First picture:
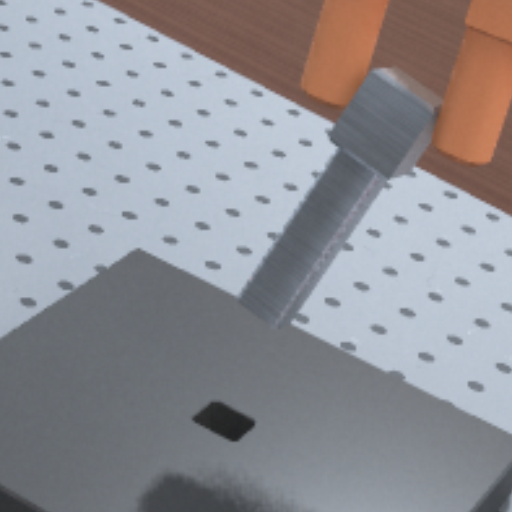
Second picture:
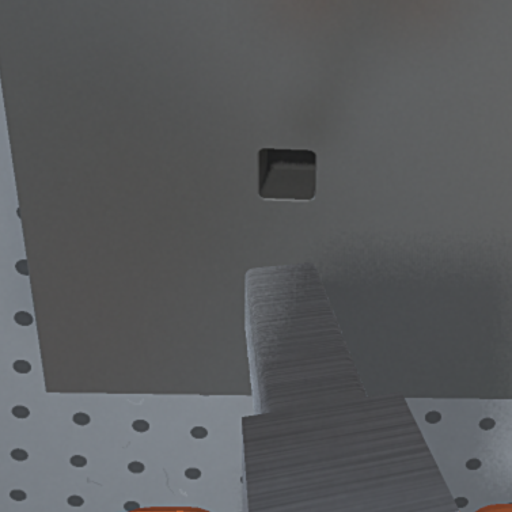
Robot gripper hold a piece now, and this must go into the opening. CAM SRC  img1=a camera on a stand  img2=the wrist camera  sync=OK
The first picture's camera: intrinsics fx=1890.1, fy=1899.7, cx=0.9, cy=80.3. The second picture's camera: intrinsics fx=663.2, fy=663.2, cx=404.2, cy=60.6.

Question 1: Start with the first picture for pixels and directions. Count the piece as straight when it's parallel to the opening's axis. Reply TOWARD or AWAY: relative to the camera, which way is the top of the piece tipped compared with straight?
AWAY

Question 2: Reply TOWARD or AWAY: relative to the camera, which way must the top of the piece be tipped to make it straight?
TOWARD

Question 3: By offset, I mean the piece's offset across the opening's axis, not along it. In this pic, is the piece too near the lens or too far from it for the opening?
Too near

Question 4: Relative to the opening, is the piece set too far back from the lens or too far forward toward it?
Too far forward toward the lens, 4.6 mm.

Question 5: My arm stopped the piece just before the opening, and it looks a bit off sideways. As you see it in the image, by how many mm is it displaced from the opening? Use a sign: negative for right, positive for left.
-1.7 mm

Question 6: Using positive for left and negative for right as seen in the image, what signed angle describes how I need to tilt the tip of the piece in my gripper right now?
-16.9°

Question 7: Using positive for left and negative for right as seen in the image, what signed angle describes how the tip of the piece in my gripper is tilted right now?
16.9°

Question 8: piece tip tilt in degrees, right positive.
-16.9
